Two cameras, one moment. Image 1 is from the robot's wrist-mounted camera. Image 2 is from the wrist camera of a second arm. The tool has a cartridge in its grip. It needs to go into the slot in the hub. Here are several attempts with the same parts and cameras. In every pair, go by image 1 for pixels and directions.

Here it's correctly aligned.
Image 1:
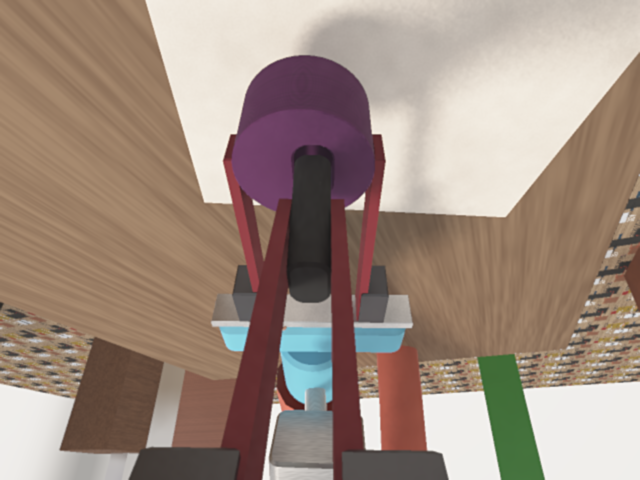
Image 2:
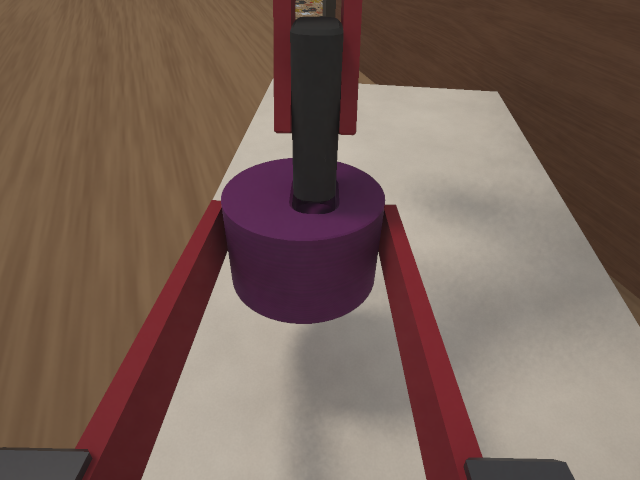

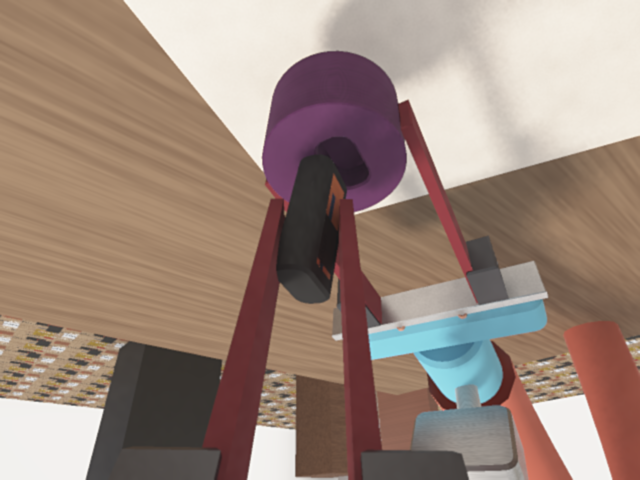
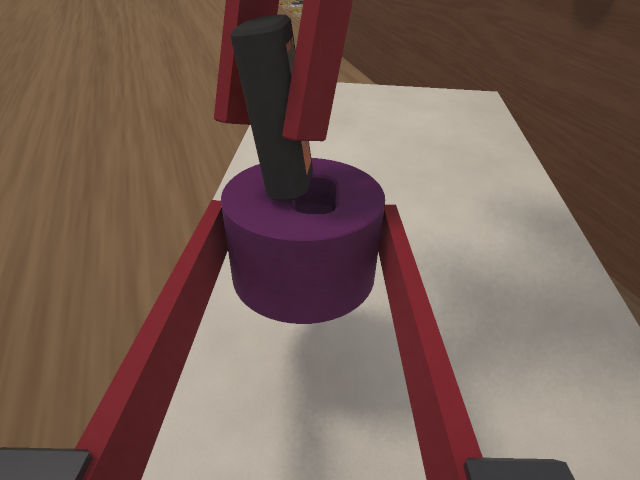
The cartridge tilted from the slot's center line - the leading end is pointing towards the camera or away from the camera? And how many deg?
towards, 4 degrees
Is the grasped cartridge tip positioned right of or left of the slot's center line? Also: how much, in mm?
left, 7 mm
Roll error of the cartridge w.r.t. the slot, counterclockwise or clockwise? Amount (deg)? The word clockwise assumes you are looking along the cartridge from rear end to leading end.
clockwise, 6 degrees
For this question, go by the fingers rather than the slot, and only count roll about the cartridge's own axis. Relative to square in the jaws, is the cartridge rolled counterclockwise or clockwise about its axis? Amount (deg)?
counterclockwise, 23 degrees
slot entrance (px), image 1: (343, 164)
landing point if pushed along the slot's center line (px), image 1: (324, 171)
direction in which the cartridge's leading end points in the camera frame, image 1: [0.16, -0.81, 0.56]
